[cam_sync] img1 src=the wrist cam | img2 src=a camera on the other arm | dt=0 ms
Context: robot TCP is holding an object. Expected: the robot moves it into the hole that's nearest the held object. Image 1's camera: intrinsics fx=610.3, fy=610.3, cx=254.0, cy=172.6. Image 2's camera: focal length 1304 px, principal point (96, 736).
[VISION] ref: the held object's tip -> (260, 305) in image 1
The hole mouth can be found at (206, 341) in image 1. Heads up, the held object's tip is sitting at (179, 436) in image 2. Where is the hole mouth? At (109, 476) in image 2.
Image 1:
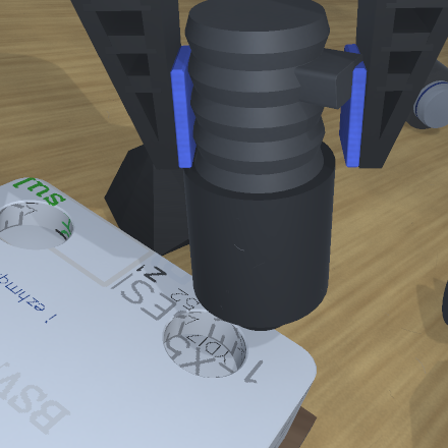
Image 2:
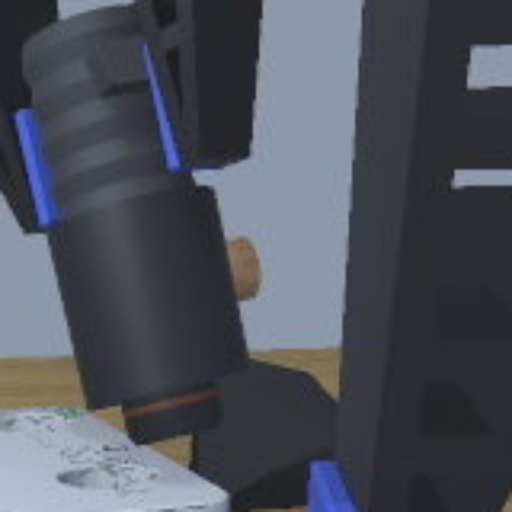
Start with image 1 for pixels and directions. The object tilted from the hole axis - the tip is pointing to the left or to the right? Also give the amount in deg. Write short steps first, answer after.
Tip at (260, 305)
50 mm back along its center line: (258, 113)
If it were straight, that would be at (334, 123)
The difference has a component of 74.2 px to the left
At about 5.12 px/mm, that's 74.2 / 5.12 = 14.5 mm
Its upper end leans asin(14.5 / 50) = 17° that way, so its tip points to the right
=> right, 17 degrees
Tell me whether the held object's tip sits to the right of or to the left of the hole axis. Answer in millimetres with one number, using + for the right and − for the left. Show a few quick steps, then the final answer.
Tip at (260, 305), hole at (206, 341)
Gap along the axis ≈ 7.6 mm
Pushed straight in, it lands at (251, 328)
Its miss has a component of 38.2 px to the right
Scale that way ≈ 4.24 px/mm
Offset = 38.2 / 4.24 = 9.0 mm
=> 9.0
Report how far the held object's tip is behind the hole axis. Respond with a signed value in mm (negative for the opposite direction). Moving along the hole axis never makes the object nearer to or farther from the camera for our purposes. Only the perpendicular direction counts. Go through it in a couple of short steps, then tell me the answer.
Image 1: tip at (260, 305), hole at (206, 341)
Image 2: tip at (179, 436), hole at (109, 476)
Let g be the gap along the axis, d the offset away from image 1's camera, and s the offset to the right in image 1
s ≈ 9.0 mm
In image 1 it looks 11.8 mm out along the axis: 0.7 g + 0.71 d - 0.03 s = 11.8
In image 2 it looks 7.0 mm out along the axis: 0.97 g + 0.13 d - 0.19 s = 7.0
Solving: g = 7.7 mm, d = 9.4 mm
=> 9.4
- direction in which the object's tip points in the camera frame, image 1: [0.02, 0.86, 0.51]
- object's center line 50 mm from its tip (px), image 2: (117, 153)
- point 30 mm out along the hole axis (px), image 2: (107, 309)
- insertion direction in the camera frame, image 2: [0.01, 0.91, 0.41]
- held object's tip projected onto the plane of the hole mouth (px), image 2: (178, 477)
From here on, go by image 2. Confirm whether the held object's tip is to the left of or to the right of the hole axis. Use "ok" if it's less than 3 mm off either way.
right
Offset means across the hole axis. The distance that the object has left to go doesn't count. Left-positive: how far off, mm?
-13.0 mm
